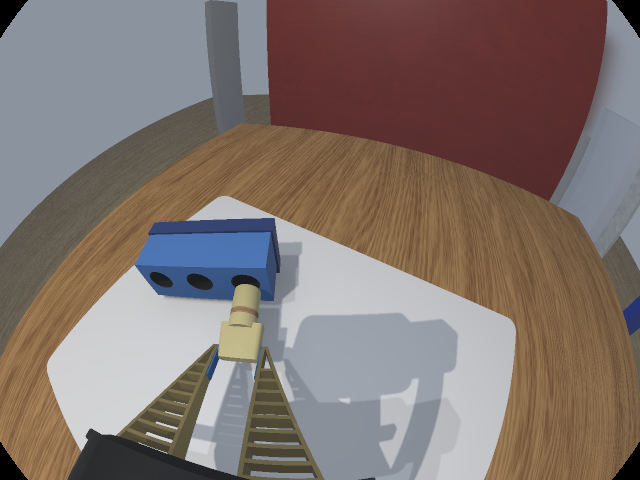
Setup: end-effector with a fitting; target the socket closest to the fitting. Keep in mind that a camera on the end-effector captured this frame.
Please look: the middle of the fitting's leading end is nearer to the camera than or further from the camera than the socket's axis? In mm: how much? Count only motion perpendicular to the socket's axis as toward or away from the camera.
Further, 0.9 mm

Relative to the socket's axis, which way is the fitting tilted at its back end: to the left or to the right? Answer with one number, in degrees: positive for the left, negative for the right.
1

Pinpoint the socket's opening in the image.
(245, 283)

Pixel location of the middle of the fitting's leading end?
(248, 291)

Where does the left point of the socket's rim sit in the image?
(231, 280)

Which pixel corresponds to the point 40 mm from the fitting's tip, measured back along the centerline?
(239, 350)

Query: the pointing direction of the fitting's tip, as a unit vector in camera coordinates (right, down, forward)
[-0.03, -0.71, 0.70]

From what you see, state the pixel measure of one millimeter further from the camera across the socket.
0.8

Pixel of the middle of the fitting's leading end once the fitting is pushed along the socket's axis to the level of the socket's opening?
(249, 284)
